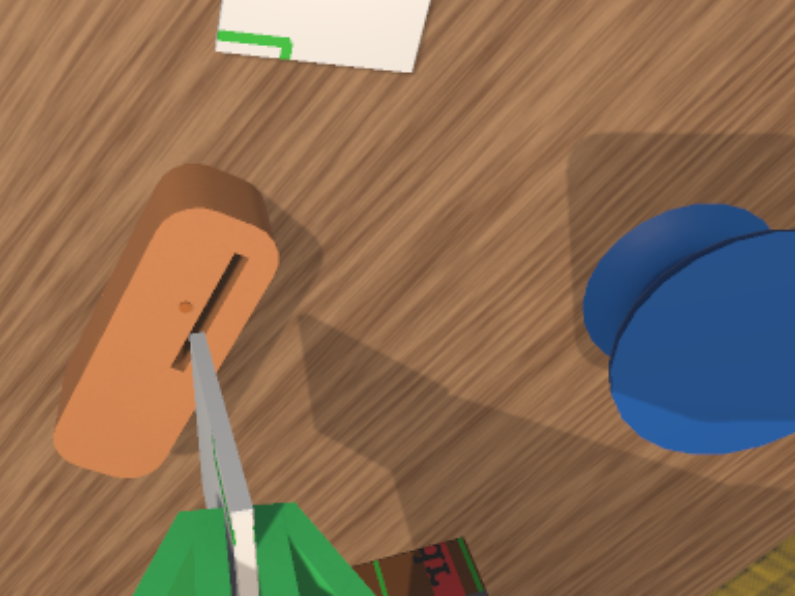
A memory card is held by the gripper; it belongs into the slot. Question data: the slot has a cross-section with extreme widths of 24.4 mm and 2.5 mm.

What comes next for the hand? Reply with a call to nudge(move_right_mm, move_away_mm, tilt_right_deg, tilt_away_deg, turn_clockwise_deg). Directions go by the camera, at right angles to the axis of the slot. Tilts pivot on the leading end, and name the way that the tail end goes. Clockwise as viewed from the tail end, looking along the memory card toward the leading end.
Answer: nudge(1.9, -3.3, -6, 10, 29)
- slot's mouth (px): (208, 314)
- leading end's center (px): (203, 410)
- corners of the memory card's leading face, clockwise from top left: (189, 333), (204, 331), (216, 482), (202, 485)
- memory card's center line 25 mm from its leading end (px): (236, 558)
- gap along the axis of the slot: 16 mm
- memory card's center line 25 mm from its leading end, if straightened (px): (215, 593)
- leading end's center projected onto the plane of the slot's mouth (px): (198, 332)
